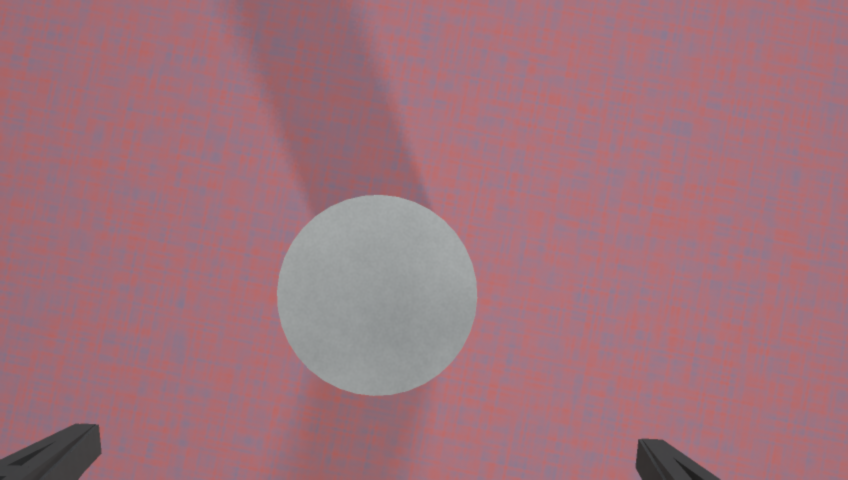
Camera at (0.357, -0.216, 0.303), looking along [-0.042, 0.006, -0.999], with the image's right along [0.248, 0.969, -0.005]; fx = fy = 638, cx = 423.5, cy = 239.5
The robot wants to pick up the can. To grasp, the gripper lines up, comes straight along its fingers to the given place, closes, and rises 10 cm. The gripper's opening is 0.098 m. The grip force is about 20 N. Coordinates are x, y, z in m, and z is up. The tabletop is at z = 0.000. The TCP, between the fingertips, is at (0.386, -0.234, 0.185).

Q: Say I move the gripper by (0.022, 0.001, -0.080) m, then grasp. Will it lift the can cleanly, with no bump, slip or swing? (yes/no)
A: no

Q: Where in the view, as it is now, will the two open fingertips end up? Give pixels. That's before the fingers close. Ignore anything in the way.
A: (252, 436) and (572, 445)

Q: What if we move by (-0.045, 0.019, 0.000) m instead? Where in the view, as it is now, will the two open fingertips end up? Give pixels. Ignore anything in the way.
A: (145, 177) and (672, 190)

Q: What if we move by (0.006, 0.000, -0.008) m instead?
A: (129, 456) and (633, 469)
